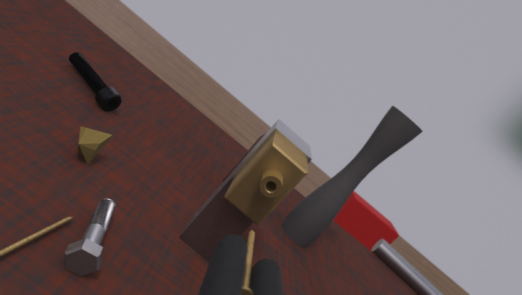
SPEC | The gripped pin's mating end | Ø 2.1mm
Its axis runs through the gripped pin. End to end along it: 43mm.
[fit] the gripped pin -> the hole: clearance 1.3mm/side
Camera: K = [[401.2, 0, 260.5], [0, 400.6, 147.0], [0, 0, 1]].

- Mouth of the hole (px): (270, 186)
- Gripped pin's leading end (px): (252, 230)
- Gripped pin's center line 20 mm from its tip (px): (248, 255)
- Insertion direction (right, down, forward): [0.09, -0.21, 0.97]
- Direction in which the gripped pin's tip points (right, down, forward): [0.03, -0.17, 0.98]
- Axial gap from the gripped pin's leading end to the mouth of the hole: 35.1 mm
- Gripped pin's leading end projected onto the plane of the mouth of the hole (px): (261, 196)
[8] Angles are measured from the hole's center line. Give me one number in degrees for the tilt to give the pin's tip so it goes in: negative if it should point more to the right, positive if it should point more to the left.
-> -3.1°
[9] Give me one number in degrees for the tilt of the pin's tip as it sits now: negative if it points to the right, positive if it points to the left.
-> +3.1°
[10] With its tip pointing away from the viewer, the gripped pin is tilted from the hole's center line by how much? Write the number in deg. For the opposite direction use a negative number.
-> 2.9
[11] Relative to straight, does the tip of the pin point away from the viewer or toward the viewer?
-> away
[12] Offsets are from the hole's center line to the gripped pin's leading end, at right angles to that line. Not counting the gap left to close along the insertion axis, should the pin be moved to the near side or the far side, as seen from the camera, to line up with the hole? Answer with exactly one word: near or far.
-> near
